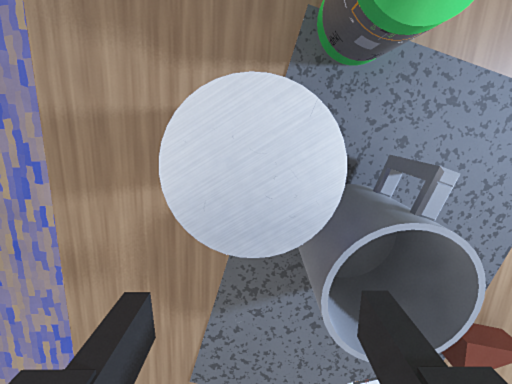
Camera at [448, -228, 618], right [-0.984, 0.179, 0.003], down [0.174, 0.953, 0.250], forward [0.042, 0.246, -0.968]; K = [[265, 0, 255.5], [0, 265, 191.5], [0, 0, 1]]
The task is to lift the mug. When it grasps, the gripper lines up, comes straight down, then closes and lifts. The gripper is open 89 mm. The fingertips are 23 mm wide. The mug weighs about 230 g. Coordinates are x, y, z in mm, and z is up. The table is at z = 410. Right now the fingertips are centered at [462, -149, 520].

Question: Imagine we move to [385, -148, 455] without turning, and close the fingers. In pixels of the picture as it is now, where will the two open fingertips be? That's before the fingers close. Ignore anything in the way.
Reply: [303, 229] and [438, 228]

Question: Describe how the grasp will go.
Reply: It's held firmly, and lifts cleanly.

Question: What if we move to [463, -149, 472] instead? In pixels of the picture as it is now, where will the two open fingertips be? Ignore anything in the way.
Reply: [181, 260] and [327, 259]

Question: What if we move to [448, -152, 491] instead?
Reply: [197, 267] and [364, 266]

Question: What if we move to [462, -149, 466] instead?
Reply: [185, 254] and [326, 254]

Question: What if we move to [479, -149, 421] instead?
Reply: [179, 231] and [291, 230]
